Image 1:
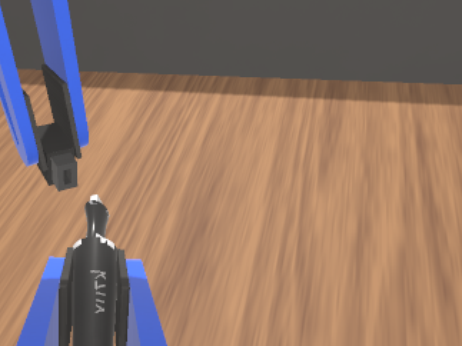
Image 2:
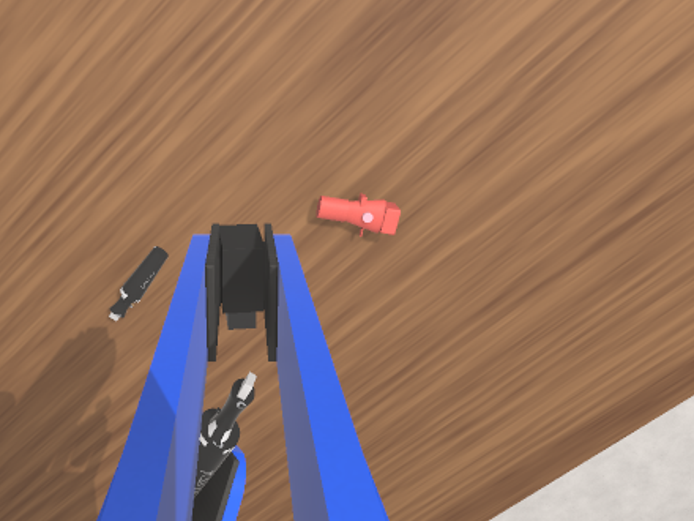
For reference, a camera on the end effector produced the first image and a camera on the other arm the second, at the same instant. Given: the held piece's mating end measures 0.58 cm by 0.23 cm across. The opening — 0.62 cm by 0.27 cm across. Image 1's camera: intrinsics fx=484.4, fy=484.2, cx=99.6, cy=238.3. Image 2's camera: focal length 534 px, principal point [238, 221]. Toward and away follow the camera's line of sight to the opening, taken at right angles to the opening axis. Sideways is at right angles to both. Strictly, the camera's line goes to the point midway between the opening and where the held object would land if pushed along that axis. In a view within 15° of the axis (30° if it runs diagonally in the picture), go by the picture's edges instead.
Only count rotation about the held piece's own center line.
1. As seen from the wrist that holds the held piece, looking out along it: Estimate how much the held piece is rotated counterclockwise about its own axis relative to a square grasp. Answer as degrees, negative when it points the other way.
22
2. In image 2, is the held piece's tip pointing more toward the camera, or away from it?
Toward
